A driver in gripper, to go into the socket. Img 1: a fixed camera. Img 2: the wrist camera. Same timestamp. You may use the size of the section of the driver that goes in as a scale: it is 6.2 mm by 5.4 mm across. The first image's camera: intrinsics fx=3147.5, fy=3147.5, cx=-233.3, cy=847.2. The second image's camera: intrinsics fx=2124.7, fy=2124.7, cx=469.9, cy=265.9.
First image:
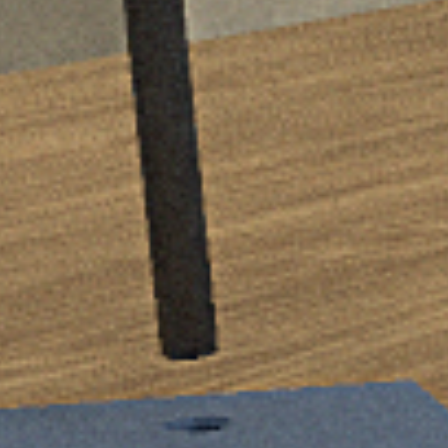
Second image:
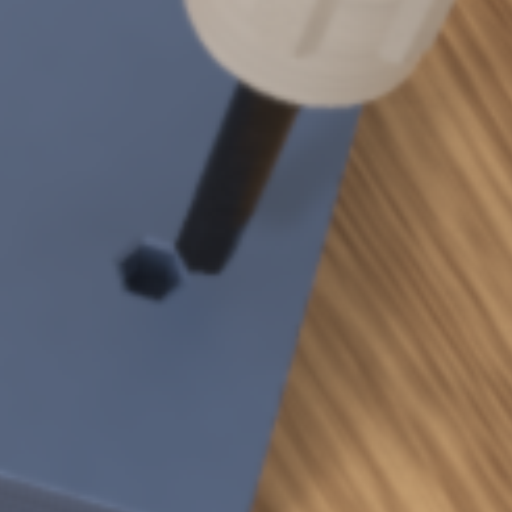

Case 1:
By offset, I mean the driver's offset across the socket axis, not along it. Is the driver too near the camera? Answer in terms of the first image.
No
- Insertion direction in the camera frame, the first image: [0.07, 0.94, 0.32]
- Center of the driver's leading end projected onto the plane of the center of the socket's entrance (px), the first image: x=191, y=416
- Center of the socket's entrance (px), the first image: x=199, y=424
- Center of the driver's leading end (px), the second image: x=203, y=252
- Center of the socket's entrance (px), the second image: x=152, y=269
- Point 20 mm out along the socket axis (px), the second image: x=180, y=178
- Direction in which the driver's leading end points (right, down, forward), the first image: [0.14, 0.95, 0.29]
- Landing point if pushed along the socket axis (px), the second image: x=193, y=280
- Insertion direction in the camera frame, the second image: [-0.26, 0.44, 0.86]
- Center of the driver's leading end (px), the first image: x=190, y=356
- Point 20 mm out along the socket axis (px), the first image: x=195, y=234
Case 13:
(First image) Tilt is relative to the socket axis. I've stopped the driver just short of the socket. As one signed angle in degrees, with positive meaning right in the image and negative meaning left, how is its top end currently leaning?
-4.5°
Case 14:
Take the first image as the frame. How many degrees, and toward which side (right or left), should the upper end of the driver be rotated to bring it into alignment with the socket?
4.5° to the right
